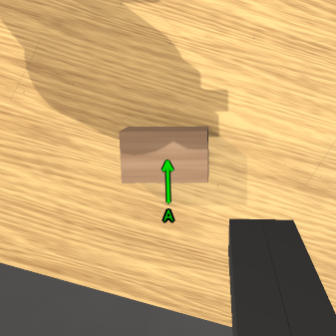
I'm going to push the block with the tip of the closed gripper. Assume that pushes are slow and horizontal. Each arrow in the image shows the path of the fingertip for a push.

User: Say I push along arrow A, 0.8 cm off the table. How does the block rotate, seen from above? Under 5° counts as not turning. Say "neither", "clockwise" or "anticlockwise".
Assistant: neither
